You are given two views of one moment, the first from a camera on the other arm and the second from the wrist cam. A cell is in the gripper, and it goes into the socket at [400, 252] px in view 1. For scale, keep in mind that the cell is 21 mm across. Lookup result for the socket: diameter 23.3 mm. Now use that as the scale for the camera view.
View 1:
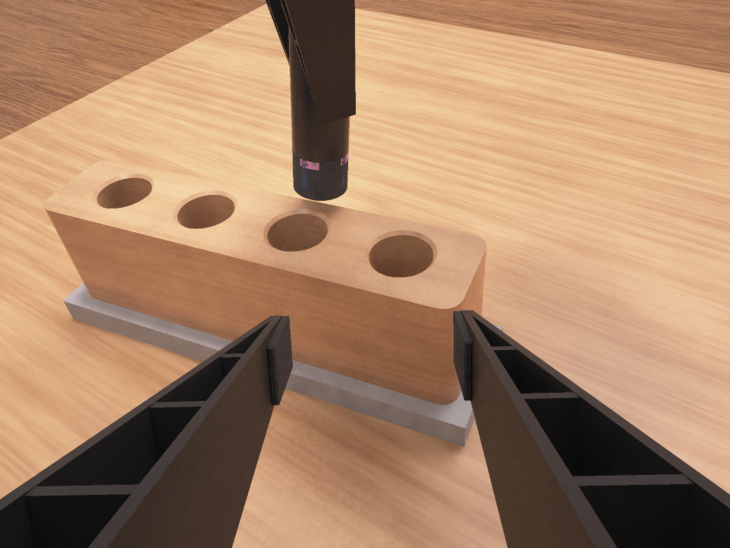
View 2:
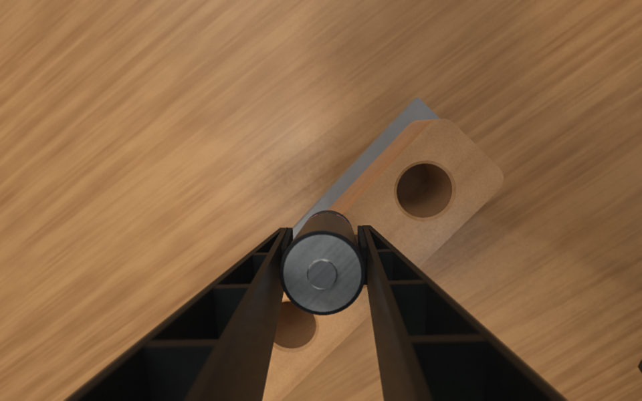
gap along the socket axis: 8.2 mm
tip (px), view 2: (327, 235)
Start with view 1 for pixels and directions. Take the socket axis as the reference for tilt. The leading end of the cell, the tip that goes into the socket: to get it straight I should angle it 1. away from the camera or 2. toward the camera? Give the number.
1
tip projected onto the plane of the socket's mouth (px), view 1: (323, 203)
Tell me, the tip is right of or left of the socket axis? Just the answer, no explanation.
left
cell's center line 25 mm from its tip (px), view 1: (320, 127)
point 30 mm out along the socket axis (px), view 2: (442, 204)
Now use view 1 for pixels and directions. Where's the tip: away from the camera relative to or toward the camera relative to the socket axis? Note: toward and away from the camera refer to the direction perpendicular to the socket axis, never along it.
away
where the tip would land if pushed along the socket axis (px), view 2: (328, 230)
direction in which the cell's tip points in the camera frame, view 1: [-0.05, 0.76, 0.65]
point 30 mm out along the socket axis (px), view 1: (397, 182)
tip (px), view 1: (320, 186)
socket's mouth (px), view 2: (424, 191)
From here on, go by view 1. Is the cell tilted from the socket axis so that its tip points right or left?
left
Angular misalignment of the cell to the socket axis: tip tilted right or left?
left
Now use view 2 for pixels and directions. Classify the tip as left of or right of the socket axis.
left
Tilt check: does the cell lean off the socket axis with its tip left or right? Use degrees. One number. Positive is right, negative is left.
0
